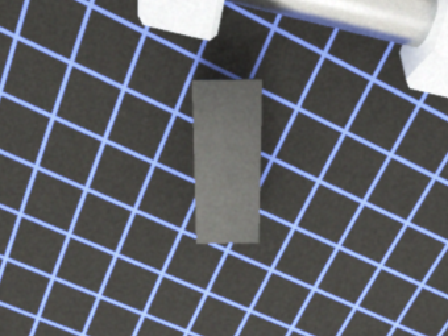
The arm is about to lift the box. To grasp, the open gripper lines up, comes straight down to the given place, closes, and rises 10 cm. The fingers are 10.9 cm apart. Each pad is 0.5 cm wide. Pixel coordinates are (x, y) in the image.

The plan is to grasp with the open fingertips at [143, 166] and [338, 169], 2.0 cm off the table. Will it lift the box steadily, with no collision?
Yes
